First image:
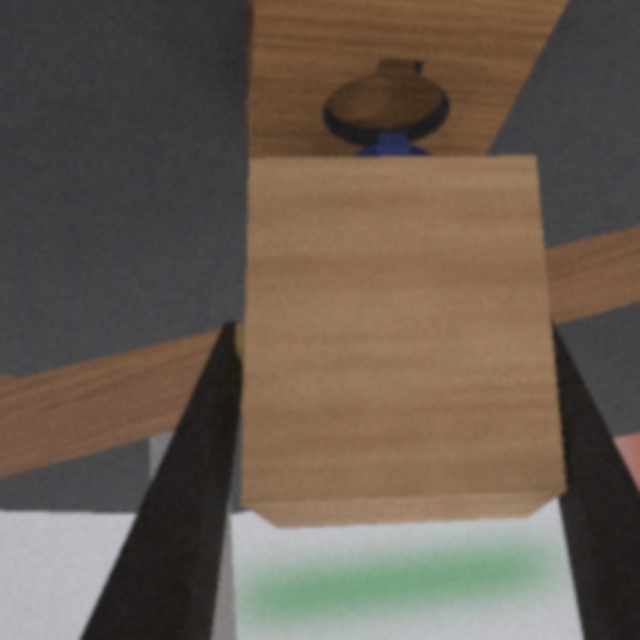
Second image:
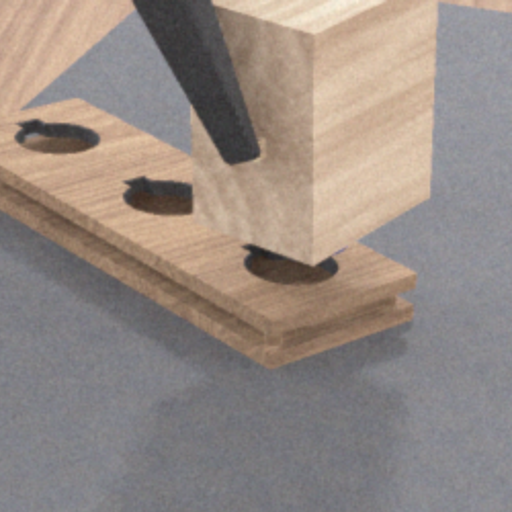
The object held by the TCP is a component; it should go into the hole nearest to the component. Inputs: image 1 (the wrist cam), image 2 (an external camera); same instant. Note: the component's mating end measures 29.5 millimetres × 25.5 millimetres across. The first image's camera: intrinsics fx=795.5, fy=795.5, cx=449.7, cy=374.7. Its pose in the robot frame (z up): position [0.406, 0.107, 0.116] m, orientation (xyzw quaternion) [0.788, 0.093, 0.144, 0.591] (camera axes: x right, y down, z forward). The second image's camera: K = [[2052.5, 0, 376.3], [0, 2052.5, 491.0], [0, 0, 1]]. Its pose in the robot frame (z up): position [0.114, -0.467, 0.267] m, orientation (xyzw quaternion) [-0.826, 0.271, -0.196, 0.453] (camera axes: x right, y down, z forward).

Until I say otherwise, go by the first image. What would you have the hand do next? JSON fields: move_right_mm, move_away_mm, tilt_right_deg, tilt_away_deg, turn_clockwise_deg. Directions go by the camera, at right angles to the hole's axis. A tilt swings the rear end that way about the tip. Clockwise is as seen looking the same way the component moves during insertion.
{"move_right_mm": -0.1, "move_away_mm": -7.1, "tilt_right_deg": 4, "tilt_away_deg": 1, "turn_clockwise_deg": 11}
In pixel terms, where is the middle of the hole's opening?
(386, 113)
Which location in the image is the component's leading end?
(393, 168)
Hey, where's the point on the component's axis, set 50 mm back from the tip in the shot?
(400, 384)
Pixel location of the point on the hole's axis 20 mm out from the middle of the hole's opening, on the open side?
(396, 196)
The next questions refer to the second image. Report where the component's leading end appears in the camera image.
(313, 242)
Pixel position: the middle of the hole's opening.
(291, 264)
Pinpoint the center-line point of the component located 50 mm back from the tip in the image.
(314, 78)
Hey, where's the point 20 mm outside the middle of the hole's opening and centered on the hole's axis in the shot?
(295, 200)
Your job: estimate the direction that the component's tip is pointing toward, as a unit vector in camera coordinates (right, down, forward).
[-0.02, 0.83, 0.55]
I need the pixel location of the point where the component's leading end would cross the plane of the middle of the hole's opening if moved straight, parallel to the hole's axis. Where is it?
(311, 271)
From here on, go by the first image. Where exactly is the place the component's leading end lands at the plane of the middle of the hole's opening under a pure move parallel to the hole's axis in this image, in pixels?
(389, 131)
